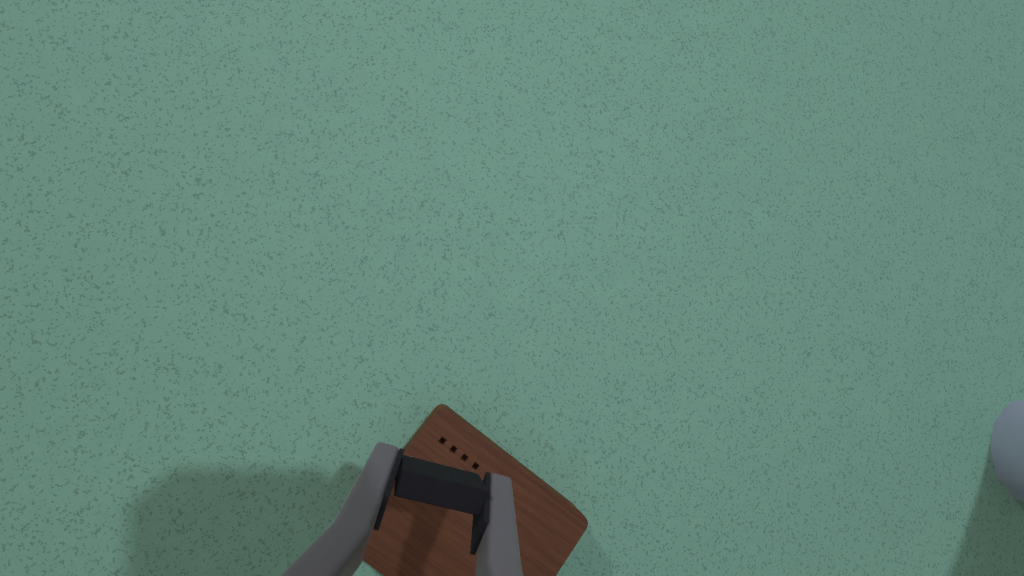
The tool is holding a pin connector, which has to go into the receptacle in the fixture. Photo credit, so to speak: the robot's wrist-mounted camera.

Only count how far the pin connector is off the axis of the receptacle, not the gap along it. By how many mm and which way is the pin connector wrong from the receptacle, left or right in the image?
10 mm left
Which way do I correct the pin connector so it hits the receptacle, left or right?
right
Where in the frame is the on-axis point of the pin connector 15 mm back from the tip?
(438, 479)
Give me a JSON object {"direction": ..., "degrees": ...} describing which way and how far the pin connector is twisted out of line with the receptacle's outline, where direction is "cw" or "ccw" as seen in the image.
{"direction": "ccw", "degrees": 21}
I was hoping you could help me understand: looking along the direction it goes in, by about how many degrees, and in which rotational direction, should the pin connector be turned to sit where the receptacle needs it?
21° clockwise
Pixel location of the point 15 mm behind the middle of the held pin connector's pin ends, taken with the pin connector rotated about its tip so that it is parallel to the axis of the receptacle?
(435, 480)
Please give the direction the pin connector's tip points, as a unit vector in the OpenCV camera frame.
[-0.22, 0.11, 0.97]
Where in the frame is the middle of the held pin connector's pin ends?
(434, 465)
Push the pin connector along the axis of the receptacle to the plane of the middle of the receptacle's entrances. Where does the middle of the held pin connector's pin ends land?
(432, 443)
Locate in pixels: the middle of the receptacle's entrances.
(459, 453)
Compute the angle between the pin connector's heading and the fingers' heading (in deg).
28
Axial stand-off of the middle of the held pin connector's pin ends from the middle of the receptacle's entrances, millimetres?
Can't tell exactly when looking along the axis: roughly 23 to 41 mm. A look from the side would settle it.
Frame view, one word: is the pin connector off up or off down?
up
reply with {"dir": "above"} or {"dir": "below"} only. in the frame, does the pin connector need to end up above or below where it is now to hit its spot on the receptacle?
{"dir": "below"}
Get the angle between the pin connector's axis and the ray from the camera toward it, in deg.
15
